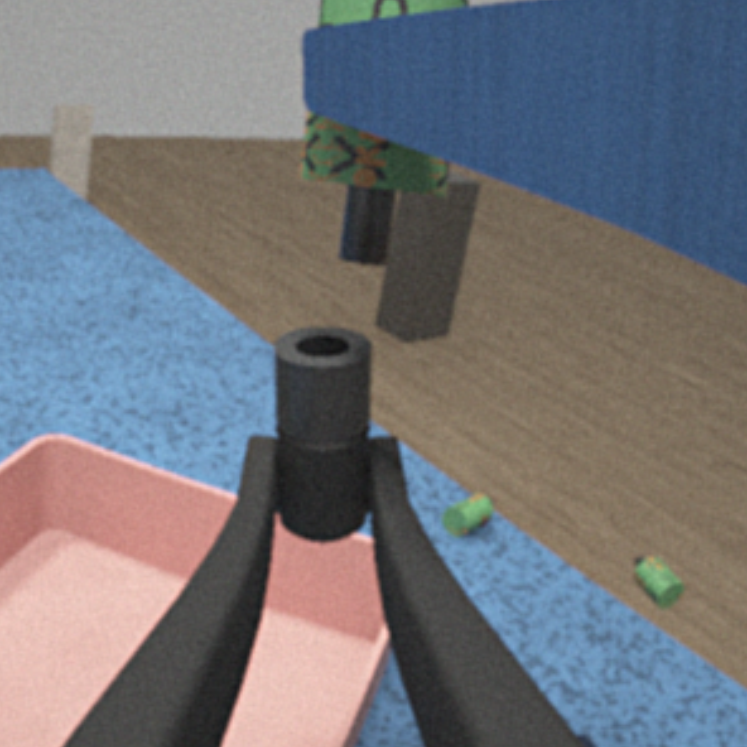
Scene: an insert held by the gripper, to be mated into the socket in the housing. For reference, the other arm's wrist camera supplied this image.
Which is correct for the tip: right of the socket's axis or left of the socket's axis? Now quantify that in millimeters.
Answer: right, 4.3 mm
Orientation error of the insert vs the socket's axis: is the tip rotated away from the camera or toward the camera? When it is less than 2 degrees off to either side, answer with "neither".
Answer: toward
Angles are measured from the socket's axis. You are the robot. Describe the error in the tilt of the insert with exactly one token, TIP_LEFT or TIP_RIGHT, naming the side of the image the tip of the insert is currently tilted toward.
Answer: TIP_LEFT
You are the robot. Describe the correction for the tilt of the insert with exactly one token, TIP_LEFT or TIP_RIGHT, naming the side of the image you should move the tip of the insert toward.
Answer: TIP_RIGHT
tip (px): x=362, y=262
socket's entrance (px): x=323, y=345
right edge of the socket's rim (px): x=350, y=345
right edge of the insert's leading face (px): x=387, y=265
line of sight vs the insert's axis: 84 degrees
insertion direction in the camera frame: [0.00, 0.94, 0.33]
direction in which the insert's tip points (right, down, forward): [-0.12, 0.99, 0.12]
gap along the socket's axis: 9.8 mm
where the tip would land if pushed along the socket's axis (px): x=361, y=345
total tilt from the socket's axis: 14 degrees
